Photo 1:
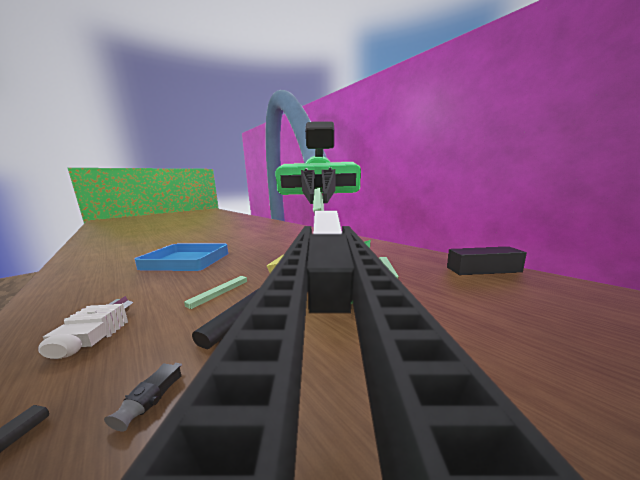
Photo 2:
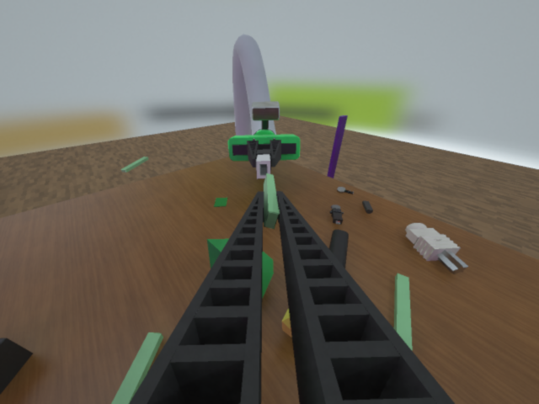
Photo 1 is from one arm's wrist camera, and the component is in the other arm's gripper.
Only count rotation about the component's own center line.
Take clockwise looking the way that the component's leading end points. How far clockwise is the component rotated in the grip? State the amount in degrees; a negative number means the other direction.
15
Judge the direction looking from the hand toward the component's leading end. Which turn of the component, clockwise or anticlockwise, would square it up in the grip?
anticlockwise
